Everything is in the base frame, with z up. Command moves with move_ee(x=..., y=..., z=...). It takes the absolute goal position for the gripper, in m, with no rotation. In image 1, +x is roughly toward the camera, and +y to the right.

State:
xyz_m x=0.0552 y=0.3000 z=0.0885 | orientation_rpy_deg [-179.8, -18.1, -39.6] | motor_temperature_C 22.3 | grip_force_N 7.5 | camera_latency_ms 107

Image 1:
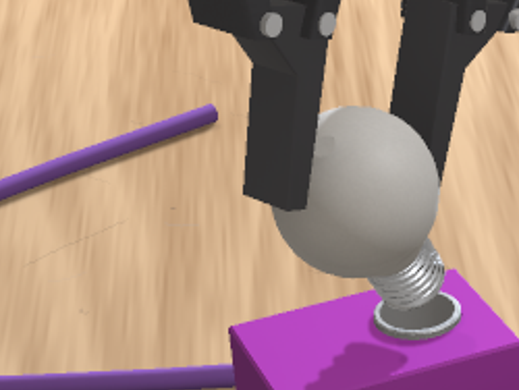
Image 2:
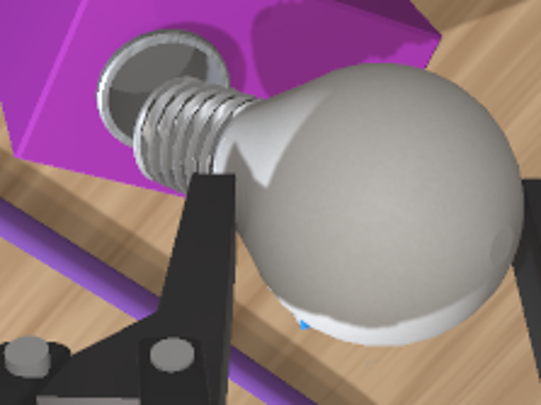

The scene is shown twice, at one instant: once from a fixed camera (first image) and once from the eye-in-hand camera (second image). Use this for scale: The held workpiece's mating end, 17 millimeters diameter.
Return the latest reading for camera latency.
107 ms
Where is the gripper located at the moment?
x=0.0552 y=0.3000 z=0.0885
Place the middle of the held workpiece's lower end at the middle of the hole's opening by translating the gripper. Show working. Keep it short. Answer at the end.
Now at x=0.0552 y=0.3000 z=0.0885
Move by x=0.0018 y=0.0008 z=-0.0071
x: 0.0552 + 0.0018 = 0.0570
y: 0.3000 + 0.0008 = 0.3008
z: 0.0885 - 0.0071 = 0.0814
=> move_ee(x=0.0570, y=0.3008, z=0.0814)
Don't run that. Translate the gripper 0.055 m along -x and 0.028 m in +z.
move_ee(x=0.0002, y=0.3000, z=0.1165)
